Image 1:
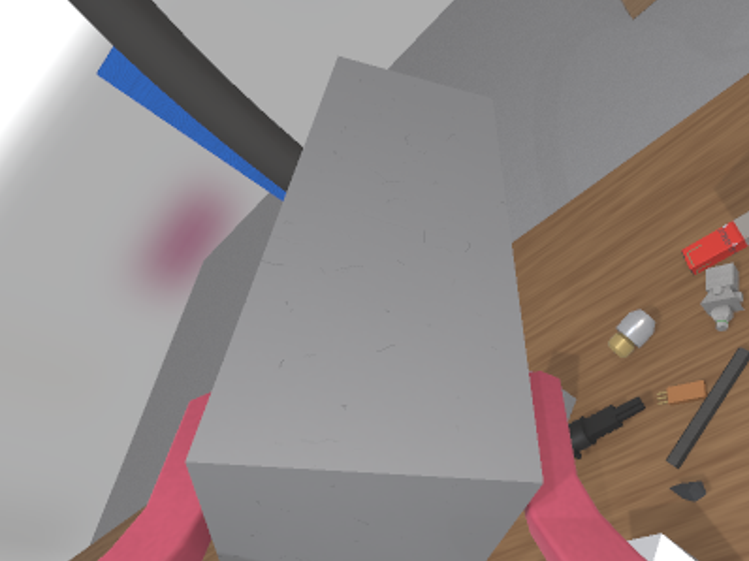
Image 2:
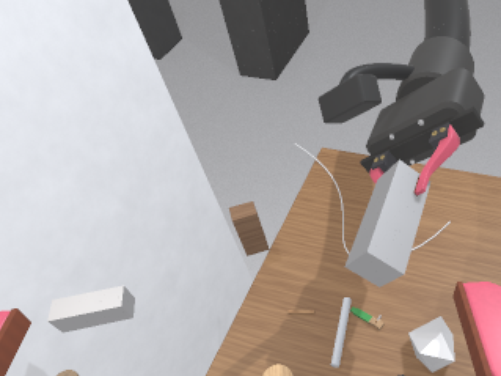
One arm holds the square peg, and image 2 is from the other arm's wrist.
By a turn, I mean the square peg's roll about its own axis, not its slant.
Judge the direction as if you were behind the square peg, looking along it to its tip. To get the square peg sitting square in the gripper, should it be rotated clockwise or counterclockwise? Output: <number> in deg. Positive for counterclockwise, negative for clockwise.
+17
